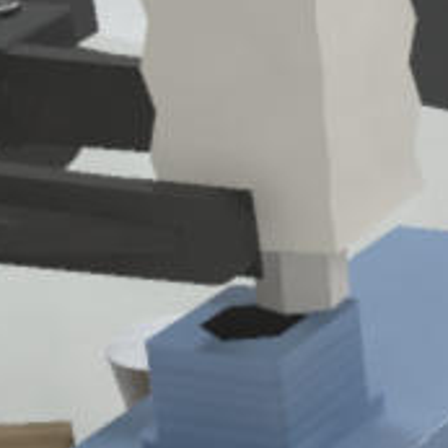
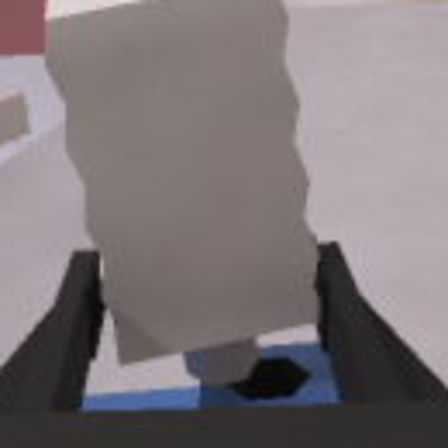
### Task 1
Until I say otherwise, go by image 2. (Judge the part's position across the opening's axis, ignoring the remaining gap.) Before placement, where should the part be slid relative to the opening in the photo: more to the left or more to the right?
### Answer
It should be slid more to the right.
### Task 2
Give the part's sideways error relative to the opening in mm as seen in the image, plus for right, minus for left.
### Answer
-6.5 mm
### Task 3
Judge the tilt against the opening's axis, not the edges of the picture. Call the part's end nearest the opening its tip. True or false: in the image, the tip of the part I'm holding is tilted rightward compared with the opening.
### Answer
True
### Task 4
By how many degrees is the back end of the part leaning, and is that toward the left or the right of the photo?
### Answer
4°, toward the left.
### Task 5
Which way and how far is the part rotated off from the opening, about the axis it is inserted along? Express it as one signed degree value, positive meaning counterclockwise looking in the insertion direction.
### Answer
+9°
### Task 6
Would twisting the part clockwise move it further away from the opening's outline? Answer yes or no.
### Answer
No
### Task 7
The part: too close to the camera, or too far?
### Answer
Too far
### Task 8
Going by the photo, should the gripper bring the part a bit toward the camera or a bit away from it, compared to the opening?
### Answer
A bit toward the camera, 3.3 mm.
